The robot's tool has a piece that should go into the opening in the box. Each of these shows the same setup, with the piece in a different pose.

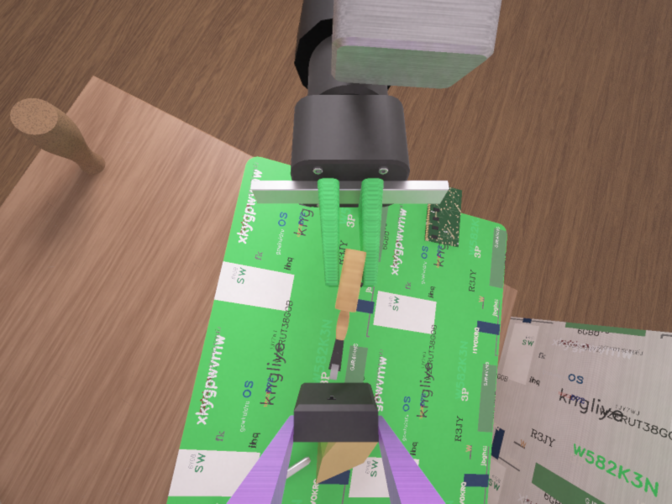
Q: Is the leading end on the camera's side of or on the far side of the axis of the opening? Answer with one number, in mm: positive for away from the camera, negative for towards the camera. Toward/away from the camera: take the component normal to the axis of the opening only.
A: 2.8
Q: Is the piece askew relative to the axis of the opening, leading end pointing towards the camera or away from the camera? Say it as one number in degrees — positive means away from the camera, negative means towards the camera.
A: 0
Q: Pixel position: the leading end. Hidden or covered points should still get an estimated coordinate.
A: (332, 378)
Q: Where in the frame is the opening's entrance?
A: (331, 397)
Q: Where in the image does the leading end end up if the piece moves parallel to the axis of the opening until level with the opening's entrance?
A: (332, 395)

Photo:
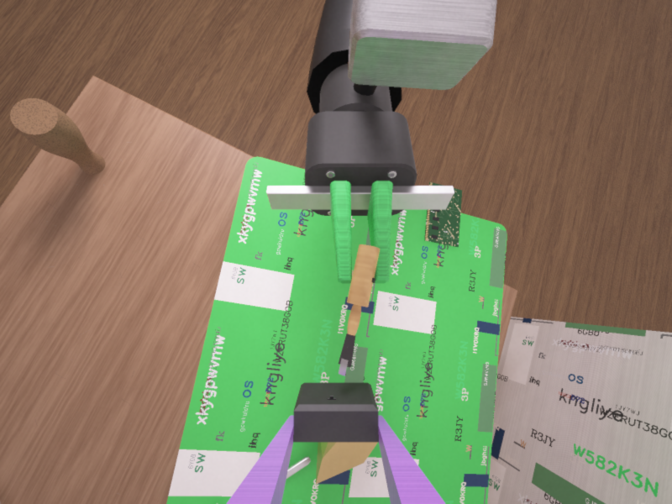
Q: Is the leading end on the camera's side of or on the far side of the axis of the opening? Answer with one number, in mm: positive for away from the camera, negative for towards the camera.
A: 0.7
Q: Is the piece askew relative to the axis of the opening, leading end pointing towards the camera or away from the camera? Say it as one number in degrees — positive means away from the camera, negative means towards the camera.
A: -5
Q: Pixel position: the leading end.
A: (342, 374)
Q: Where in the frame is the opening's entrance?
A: (331, 397)
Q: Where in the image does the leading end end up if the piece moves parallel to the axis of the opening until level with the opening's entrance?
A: (342, 397)

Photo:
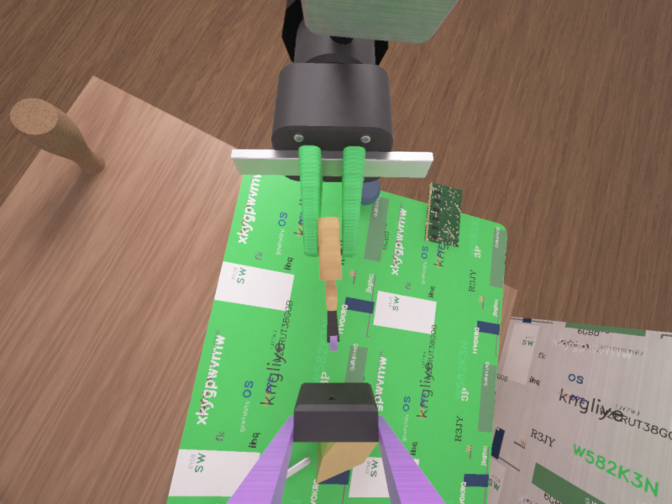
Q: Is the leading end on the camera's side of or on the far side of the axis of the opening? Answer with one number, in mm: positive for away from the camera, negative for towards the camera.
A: -1.0
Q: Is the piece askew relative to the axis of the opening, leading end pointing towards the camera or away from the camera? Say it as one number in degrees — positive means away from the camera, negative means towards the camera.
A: 0
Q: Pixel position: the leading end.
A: (333, 350)
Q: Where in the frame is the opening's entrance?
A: (331, 397)
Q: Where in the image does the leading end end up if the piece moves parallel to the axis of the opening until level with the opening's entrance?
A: (333, 398)

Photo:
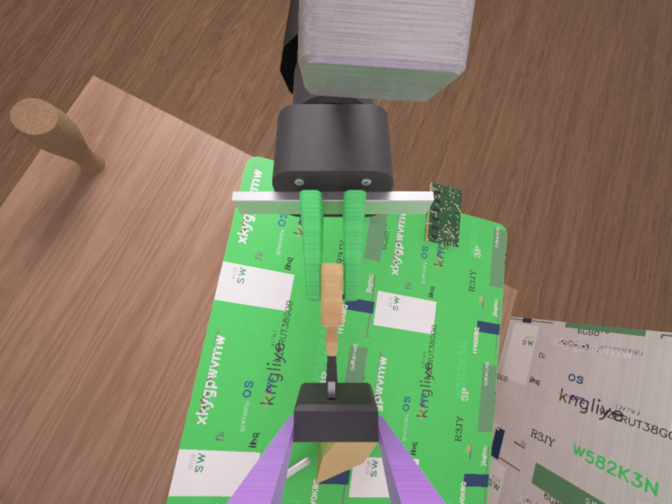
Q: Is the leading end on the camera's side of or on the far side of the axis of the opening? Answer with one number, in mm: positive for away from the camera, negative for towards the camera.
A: 0.0
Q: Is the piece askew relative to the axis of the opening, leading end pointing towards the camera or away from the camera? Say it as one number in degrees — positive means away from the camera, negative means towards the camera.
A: 0
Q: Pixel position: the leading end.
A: (331, 396)
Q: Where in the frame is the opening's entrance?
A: (331, 397)
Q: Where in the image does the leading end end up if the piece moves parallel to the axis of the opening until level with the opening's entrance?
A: (331, 397)

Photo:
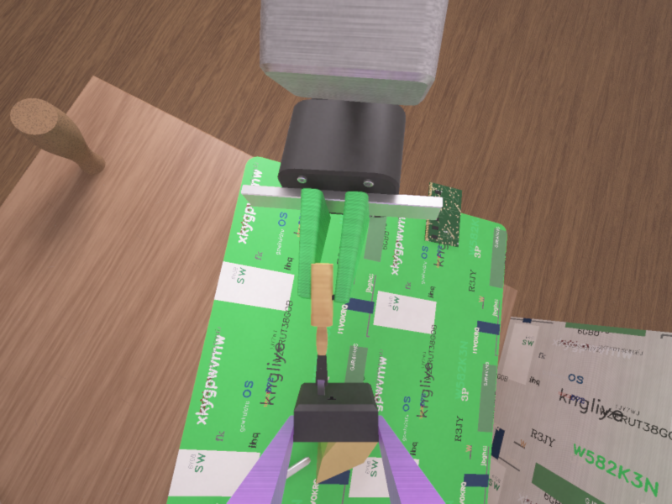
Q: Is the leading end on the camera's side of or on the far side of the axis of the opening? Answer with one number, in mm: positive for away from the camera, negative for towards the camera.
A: 3.3
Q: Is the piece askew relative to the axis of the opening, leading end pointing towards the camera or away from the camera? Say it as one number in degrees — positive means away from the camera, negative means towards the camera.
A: 2
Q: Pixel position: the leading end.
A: (321, 393)
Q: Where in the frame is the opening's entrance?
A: (331, 397)
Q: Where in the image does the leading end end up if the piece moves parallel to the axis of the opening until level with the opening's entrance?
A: (321, 395)

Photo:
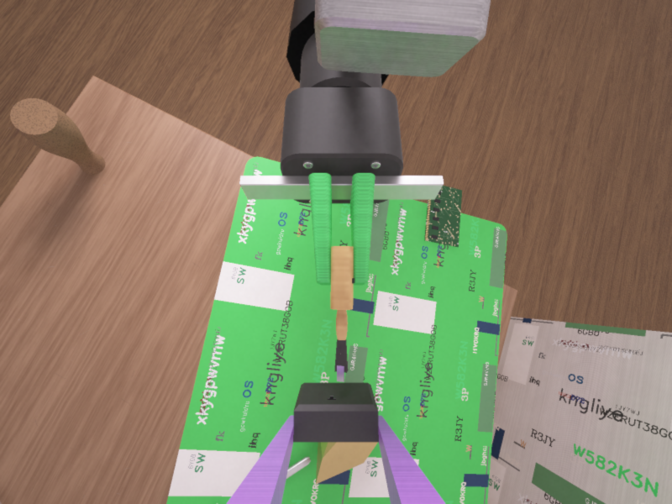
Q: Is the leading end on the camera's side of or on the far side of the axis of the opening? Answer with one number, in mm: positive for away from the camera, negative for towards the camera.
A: -1.8
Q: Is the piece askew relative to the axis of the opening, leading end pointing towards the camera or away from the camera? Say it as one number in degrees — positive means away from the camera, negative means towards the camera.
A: 0
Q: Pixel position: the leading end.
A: (341, 380)
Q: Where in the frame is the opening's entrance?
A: (331, 397)
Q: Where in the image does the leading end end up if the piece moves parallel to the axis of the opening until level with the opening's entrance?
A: (341, 399)

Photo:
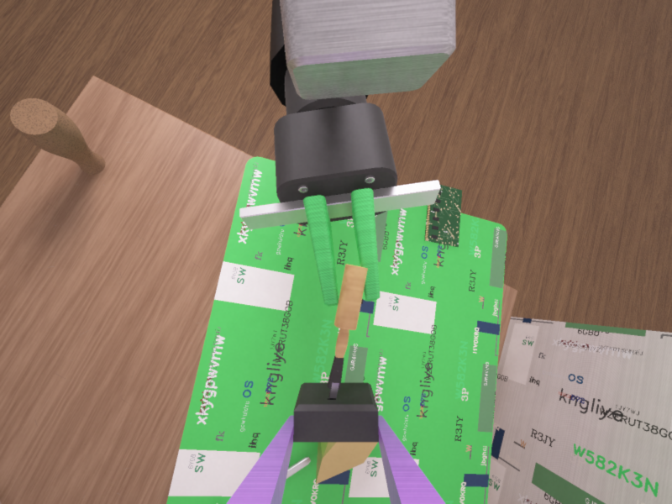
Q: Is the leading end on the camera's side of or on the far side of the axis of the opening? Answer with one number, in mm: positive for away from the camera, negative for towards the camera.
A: 0.0
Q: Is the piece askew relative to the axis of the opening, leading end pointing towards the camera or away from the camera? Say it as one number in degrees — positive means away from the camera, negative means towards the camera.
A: 2
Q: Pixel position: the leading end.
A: (331, 396)
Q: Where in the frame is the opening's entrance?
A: (331, 397)
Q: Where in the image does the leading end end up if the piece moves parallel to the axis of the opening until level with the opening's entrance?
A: (331, 397)

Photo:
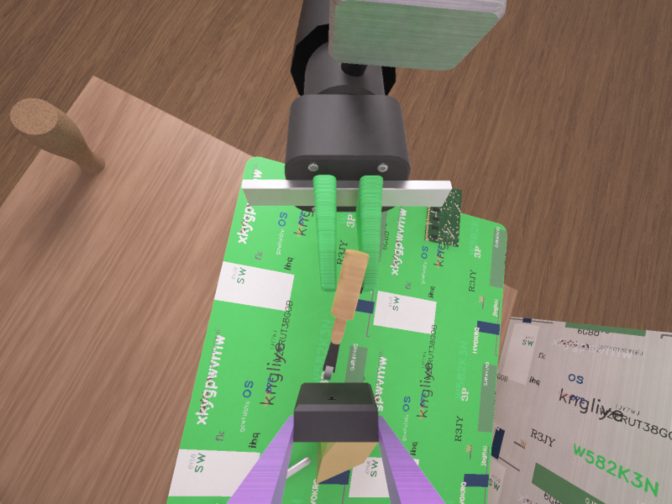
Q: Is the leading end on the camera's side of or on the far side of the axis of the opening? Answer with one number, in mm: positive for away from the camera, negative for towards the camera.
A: 1.0
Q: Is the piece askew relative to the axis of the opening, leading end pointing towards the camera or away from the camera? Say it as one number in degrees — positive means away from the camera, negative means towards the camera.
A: 16
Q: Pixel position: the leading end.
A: (326, 377)
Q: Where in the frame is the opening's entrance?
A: (331, 397)
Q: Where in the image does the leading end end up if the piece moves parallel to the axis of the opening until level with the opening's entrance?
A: (326, 397)
